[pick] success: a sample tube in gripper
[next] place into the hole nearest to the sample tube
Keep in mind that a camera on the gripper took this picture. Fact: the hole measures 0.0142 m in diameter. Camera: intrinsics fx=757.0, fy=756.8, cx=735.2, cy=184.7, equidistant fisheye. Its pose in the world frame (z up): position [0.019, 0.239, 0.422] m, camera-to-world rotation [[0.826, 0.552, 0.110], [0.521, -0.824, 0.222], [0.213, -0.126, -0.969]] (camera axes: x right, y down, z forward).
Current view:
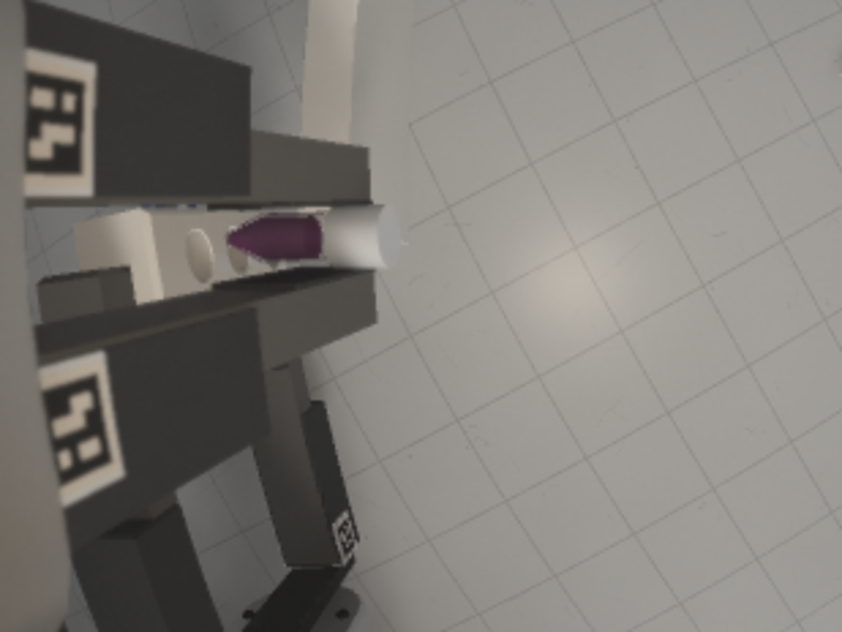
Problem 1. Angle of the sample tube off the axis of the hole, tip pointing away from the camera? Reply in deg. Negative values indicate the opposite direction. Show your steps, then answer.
Tip at (228, 238)
30 mm back along its center line: (323, 237)
If it were straight, that would be at (326, 219)
The difference has a component of 4.3 px towards the camera
At about 1.38 px/mm, that's 4.3 / 1.38 = 3.1 mm
Its rear end leans asin(3.1 / 30) = 6° that way, so its tip points away from the camera
=> 6
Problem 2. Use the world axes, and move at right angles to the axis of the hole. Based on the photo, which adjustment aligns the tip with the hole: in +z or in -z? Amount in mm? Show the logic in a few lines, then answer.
Move down in the image ≈ 3.0 mm, along [0.69, -0.71, -0.13]
Move away from the camera ≈ 3.5 mm, along [-0.05, 0.14, -0.99]
z: 3.0 × -0.13 + 3.5 × -0.99 = -3.9 mm
=> 3.9 mm -z
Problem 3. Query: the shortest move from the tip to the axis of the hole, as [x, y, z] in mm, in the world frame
[1.9, -1.6, -3.8]
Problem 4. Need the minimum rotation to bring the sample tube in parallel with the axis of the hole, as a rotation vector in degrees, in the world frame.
[-4, 3, 9]
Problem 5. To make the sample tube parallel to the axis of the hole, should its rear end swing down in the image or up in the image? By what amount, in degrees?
8° up
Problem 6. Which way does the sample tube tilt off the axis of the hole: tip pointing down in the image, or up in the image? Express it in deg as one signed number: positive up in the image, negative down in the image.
8
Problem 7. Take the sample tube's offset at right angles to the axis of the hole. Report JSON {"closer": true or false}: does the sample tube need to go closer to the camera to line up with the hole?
{"closer": false}
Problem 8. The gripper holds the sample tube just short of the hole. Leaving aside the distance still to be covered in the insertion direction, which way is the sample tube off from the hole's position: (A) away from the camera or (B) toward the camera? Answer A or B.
B
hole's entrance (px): (200, 255)
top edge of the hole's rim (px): (195, 230)
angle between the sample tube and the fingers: 90°
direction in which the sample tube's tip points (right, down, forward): [-1.00, 0.03, -0.07]
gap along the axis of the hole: 12.1 mm
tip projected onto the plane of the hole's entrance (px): (192, 246)
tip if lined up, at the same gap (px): (236, 248)
